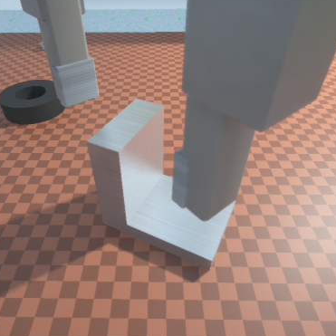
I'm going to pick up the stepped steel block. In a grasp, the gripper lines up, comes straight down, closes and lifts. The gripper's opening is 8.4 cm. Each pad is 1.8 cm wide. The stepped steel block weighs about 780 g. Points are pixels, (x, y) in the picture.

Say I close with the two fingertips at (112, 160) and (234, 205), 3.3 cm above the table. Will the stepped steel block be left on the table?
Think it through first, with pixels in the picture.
Way in: clear.
The fingers overlap it by 3.6 cm from their tips.
Width at the pads: 1.9 cm
Once gripped, the pads press on it head-on.
Weight: about 780 g
Center of mass: (147, 181), 1.1 cm horizontally from the middle of where it's gripped
The pads can hold that.
Answer: No
